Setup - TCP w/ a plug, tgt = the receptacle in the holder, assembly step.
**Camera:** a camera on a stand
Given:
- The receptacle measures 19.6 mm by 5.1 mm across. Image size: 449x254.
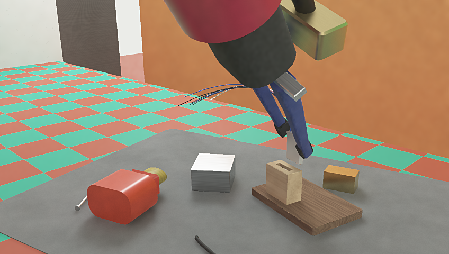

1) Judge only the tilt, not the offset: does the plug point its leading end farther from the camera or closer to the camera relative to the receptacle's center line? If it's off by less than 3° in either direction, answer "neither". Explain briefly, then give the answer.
If it were straight, the plug would be seen about 68° from end-on
It's seen about 68° from end-on
Its rear end leans 68 - 68 = 0°
Answer: neither
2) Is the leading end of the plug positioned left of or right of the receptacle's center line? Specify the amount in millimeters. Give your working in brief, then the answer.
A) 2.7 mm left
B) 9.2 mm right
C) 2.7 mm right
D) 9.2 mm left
Leading end at x=294, y=160, receptacle at x=284, y=166
Gap along the axis ≈ 3.8 mm
Pushed straight in, it lands at x=294, y=164
Its miss has a component of 10.0 px right
Scale that way ≈ 1.09 px/mm
Offset = 10.0 / 1.09 = 9.2 mm
Answer: B
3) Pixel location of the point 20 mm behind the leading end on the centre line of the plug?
x=295, y=140
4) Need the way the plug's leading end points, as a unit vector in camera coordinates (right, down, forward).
[0.01, 0.95, 0.30]
